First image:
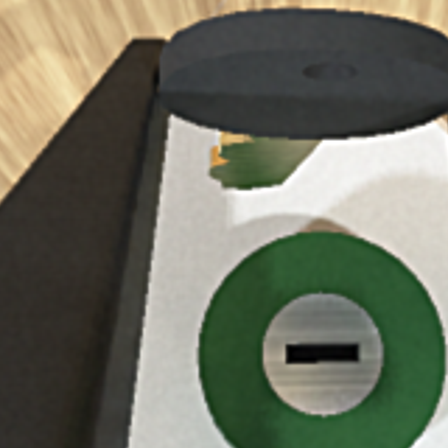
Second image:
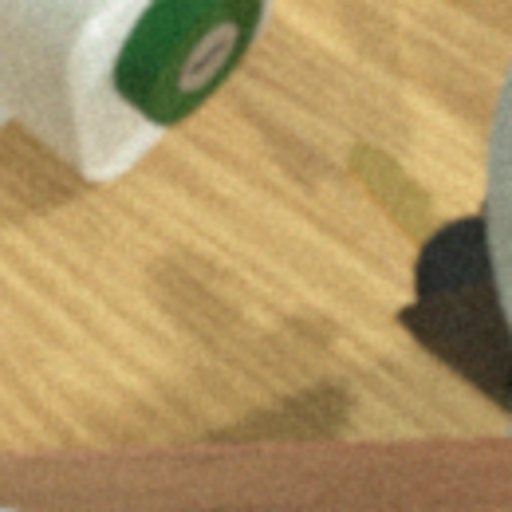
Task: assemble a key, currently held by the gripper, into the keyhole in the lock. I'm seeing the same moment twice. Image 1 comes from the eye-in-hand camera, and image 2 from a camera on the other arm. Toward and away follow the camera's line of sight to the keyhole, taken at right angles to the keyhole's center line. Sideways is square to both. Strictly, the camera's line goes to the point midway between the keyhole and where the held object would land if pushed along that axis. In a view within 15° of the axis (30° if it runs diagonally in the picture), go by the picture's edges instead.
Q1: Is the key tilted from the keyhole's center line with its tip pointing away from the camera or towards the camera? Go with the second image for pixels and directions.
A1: Away
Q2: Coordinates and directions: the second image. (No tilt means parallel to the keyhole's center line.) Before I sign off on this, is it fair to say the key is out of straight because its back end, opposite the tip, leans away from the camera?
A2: No
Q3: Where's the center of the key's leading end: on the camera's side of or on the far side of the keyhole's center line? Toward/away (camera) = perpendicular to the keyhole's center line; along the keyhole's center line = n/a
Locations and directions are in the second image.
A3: Far side
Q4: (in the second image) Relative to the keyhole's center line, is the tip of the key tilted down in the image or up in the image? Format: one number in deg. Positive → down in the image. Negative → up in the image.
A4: -8
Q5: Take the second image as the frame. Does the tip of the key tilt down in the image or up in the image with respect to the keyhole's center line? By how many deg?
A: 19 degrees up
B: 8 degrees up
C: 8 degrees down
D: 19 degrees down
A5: B
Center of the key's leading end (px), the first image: (235, 180)
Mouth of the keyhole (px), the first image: (322, 353)
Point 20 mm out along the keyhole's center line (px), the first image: (335, 327)
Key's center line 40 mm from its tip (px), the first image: (330, 53)
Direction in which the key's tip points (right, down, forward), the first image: [-0.23, 0.29, 0.93]
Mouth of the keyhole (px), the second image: (208, 57)
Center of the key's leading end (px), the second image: (354, 144)
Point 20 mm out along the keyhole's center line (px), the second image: (293, 125)
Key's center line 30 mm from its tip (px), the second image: (468, 266)
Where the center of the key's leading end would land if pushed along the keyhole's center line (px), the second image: (247, 59)
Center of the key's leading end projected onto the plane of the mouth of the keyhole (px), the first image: (236, 237)
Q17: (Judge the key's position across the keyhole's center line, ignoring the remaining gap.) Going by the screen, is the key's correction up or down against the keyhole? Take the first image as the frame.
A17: The correction is down on the screen.
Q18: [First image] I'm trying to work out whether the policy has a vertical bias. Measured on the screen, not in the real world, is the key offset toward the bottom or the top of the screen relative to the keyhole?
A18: Top
